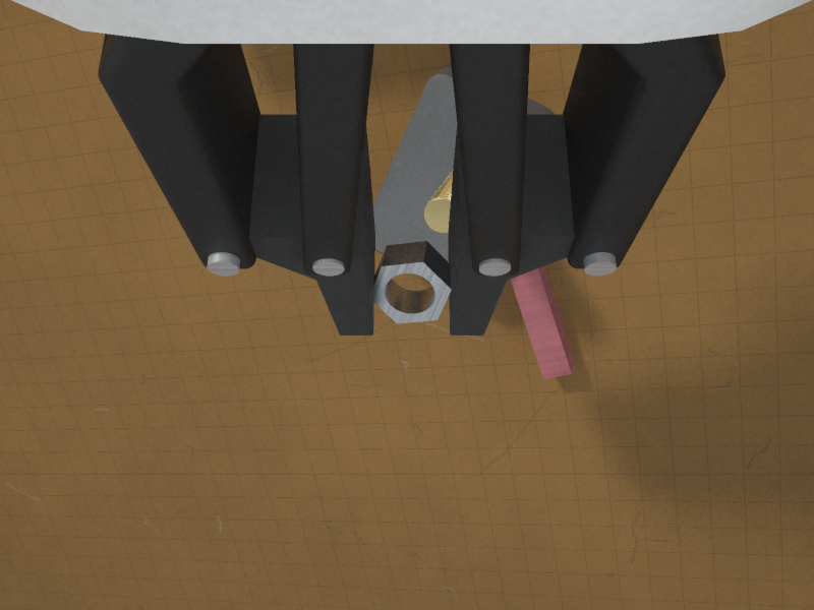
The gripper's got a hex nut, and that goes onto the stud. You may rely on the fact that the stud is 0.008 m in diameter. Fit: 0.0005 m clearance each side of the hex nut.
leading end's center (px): [414, 271]
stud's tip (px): [441, 216]
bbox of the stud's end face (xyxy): [423, 198, 460, 233]
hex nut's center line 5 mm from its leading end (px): [411, 287]
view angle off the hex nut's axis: 36 degrees
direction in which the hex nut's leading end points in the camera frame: [0.11, -0.62, 0.78]
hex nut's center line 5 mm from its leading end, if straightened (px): [406, 282]
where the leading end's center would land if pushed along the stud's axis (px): [442, 229]

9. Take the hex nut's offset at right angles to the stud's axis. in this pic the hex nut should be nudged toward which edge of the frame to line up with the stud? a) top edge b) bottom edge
a

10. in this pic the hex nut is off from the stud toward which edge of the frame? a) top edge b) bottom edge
b

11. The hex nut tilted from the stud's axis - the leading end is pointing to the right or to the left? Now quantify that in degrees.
left, 8 degrees

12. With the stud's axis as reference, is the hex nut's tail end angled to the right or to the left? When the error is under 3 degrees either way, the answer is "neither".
right

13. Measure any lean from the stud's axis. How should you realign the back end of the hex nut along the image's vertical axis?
Tilt it up

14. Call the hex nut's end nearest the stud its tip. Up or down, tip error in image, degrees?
Up 13°
